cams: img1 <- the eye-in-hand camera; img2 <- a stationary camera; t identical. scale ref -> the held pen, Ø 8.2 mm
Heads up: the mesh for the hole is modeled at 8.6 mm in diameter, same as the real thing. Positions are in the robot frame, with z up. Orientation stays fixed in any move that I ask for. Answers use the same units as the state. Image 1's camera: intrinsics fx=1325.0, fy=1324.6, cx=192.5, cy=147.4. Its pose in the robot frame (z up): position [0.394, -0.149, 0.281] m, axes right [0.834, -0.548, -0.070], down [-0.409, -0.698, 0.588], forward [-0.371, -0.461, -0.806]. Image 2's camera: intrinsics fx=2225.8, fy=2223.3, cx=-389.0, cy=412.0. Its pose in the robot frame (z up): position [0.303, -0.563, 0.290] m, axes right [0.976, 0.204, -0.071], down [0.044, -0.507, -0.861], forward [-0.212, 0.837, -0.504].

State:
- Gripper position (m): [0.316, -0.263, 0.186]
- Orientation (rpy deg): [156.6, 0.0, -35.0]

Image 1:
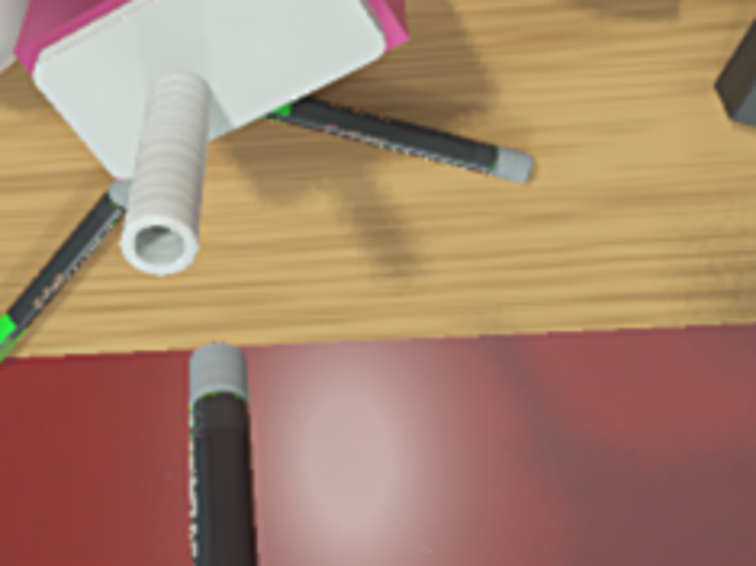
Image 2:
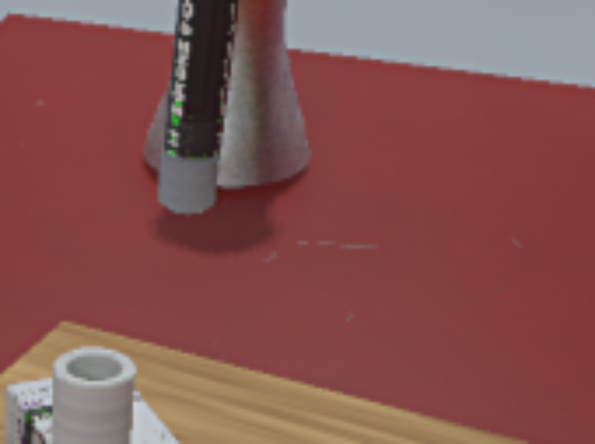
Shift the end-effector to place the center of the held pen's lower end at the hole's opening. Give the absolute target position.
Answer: [0.304, -0.261, 0.157]
